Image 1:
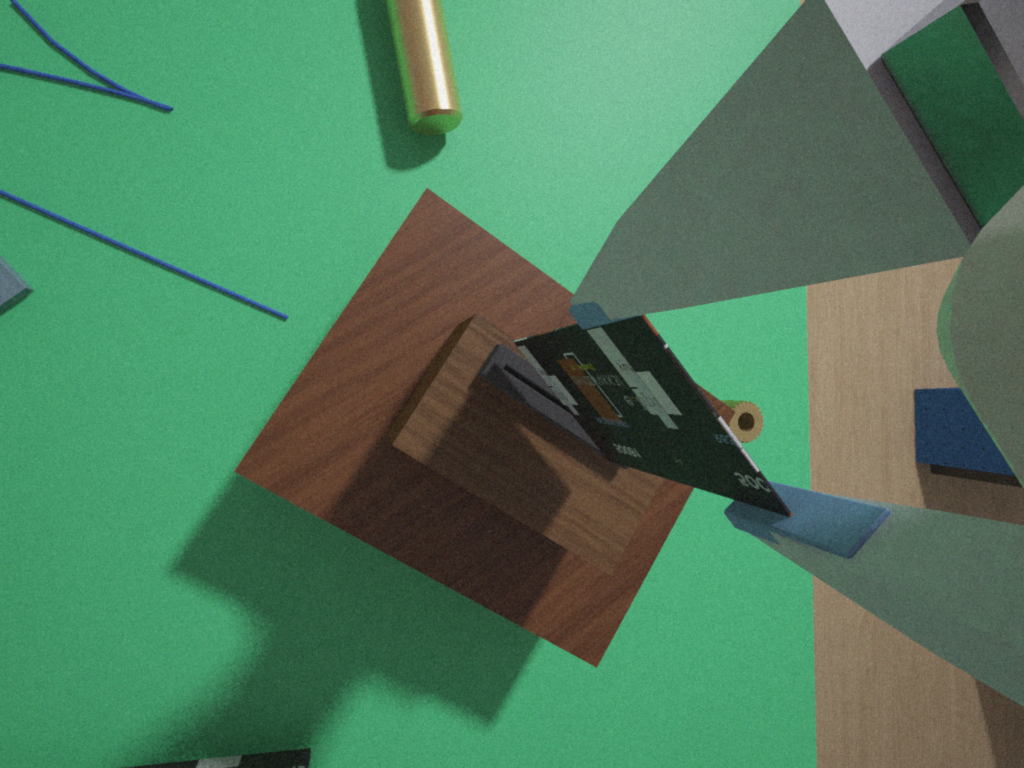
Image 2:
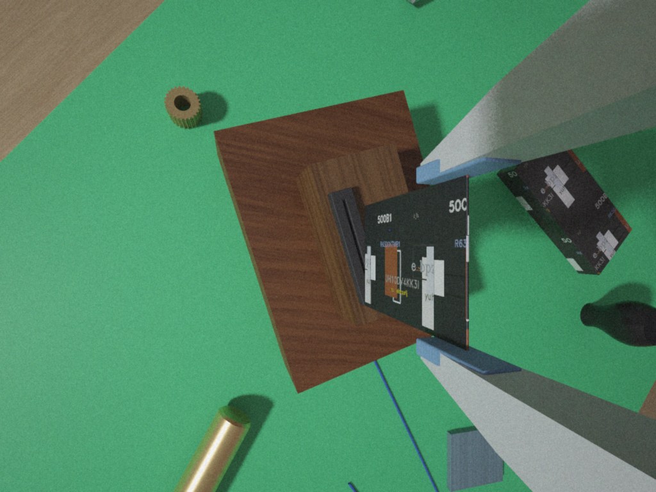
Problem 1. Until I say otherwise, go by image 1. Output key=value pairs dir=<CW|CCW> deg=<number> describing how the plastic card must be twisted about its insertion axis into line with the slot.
dir=CCW deg=17
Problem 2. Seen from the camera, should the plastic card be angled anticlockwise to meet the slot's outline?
Yes
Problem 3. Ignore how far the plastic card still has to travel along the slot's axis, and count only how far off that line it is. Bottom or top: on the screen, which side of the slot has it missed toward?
top
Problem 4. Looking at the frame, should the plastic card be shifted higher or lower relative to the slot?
Lower
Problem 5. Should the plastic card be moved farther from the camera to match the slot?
Yes
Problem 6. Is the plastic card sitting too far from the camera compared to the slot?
No
